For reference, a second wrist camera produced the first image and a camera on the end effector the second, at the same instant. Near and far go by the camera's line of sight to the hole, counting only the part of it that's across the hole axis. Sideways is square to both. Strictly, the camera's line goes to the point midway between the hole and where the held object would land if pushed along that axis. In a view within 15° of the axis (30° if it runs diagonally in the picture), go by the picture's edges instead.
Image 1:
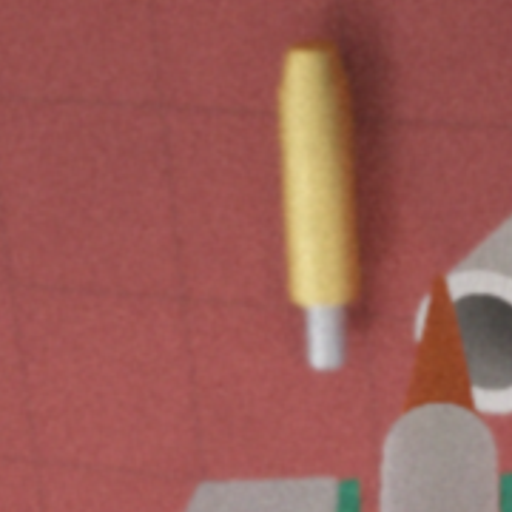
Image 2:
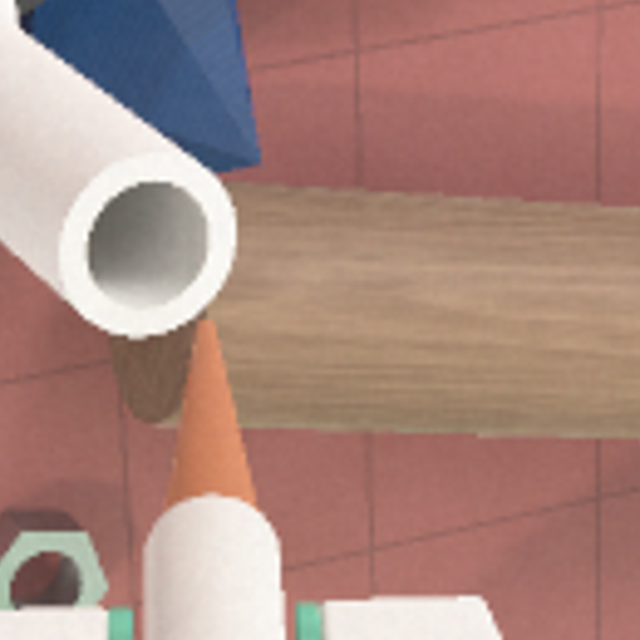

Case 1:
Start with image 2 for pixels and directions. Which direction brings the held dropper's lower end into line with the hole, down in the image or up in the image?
up
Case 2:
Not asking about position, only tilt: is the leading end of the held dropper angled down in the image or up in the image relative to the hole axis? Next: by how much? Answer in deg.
up, 1.4°
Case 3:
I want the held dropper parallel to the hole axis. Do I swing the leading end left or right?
left
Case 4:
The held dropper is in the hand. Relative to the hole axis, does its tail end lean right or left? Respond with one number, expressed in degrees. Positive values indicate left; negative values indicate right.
22.1
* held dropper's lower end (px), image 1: [440, 281]
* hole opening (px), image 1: [486, 342]
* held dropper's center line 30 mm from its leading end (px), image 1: [439, 461]
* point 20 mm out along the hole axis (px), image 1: [369, 459]
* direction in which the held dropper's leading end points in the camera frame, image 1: [-0.02, -0.42, 0.91]
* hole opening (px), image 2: [148, 245]
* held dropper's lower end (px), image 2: [205, 328]
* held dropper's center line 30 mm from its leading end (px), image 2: [212, 564]
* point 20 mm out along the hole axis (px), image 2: [298, 368]
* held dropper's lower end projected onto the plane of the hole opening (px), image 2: [195, 319]
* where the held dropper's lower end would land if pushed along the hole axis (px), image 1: [448, 273]
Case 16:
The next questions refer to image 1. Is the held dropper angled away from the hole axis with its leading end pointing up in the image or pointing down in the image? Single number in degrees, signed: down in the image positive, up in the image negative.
-15.0
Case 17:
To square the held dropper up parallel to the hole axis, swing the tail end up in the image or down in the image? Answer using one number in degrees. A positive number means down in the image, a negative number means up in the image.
-15.0
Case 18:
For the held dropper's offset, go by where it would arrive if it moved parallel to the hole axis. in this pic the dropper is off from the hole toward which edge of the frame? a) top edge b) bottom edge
a
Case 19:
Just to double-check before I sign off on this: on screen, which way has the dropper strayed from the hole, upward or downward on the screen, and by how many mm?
Upward, 5 mm
